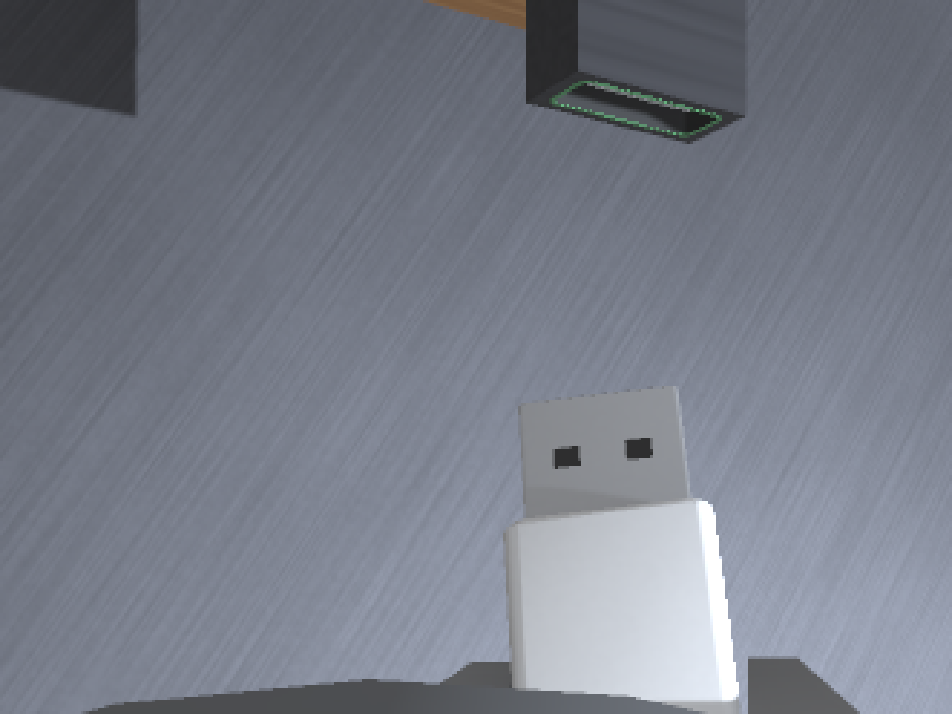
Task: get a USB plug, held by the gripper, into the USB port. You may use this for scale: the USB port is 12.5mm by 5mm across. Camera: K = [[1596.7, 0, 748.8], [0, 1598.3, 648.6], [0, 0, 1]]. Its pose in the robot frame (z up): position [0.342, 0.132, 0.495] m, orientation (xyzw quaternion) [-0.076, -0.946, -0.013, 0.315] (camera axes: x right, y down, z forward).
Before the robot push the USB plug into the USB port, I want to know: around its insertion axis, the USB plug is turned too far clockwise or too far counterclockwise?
Too far counterclockwise

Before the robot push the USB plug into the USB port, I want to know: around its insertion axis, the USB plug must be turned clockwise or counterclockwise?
Clockwise

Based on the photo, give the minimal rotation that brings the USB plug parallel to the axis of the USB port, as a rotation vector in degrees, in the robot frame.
[-27, 5, 11]

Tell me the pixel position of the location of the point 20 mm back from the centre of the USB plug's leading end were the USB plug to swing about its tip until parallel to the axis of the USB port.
(599, 674)

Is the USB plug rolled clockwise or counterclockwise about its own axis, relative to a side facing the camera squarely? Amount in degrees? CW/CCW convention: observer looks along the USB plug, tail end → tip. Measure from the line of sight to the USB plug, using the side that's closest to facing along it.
Counterclockwise, 4°

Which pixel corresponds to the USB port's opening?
(637, 109)

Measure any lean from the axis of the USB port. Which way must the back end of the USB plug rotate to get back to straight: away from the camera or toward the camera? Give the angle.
Away from the camera, 29°

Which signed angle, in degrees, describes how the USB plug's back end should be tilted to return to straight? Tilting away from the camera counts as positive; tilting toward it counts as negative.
+29°

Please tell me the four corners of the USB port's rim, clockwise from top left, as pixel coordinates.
(551, 101), (585, 81), (720, 117), (684, 135)

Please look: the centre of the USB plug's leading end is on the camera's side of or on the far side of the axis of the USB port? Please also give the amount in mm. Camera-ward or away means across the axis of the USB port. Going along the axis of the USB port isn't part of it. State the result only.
Camera's side, 3.6 mm

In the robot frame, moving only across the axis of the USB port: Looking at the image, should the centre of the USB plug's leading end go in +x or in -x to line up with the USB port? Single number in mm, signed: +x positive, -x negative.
-4.1

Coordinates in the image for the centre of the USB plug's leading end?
(600, 411)

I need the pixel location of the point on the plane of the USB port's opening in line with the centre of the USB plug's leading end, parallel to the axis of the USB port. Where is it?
(601, 91)

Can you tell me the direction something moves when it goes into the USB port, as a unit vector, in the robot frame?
[-0.17, -0.99, 0.00]

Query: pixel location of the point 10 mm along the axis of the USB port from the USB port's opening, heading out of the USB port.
(636, 235)

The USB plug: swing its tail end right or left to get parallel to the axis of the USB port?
Left

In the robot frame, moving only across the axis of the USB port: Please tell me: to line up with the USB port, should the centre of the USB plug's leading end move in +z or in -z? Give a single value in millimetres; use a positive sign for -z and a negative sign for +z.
+1.6

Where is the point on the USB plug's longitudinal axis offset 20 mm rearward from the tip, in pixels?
(622, 636)

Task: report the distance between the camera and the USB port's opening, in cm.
13.3 cm

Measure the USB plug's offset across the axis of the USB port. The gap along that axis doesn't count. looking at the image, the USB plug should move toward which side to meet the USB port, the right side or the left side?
the right side

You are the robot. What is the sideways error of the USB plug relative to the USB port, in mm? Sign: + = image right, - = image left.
-2.7 mm
